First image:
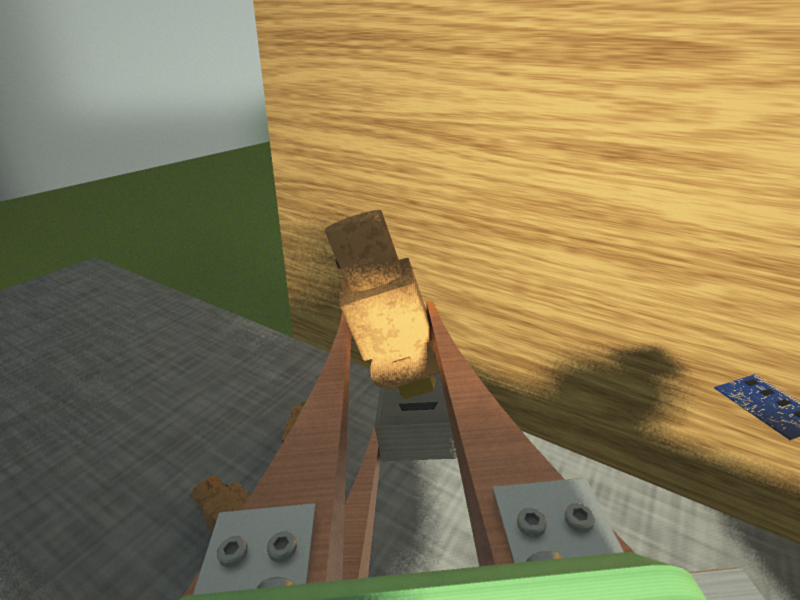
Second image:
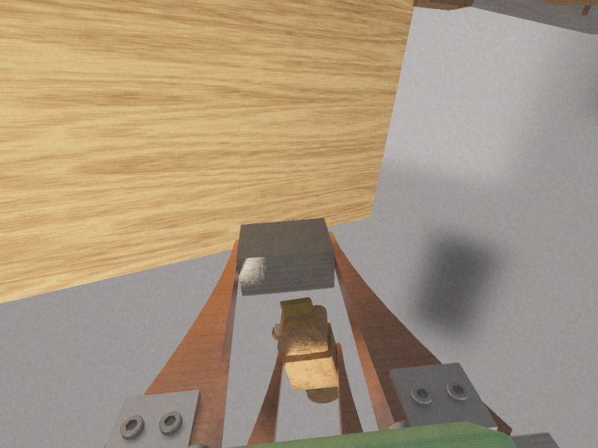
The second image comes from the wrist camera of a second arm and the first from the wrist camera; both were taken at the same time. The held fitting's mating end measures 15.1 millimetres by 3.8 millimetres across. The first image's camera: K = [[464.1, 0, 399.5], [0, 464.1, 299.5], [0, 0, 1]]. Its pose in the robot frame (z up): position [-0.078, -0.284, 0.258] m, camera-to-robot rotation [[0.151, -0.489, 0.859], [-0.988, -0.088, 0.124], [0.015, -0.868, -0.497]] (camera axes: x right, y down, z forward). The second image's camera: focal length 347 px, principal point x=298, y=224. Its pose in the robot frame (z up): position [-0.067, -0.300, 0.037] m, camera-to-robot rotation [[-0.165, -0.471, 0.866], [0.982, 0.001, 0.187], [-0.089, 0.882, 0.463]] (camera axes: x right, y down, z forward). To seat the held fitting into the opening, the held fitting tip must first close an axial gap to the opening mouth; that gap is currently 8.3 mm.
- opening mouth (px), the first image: x=418, y=406
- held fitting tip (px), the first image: x=418, y=392
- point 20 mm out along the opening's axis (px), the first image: x=412, y=364
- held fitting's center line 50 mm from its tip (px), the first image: x=374, y=276
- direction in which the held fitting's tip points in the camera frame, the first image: [0.30, 0.84, 0.45]
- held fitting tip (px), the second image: x=294, y=301
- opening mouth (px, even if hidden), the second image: x=295, y=285
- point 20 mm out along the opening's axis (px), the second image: x=297, y=318
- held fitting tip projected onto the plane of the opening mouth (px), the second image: x=293, y=287
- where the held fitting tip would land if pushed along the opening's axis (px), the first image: x=420, y=409
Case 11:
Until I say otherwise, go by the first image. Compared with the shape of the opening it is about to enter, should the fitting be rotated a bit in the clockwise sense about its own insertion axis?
Yes
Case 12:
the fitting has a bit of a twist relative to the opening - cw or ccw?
ccw
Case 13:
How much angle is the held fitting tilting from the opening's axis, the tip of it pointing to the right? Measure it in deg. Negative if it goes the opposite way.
11
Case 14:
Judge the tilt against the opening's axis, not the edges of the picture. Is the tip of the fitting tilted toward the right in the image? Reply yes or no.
yes
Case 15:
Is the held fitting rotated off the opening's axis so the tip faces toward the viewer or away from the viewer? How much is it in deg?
toward, 1 deg
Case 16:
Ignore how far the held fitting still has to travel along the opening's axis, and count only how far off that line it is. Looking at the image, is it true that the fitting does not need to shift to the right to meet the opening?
Yes
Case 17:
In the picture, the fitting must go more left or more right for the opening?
More left
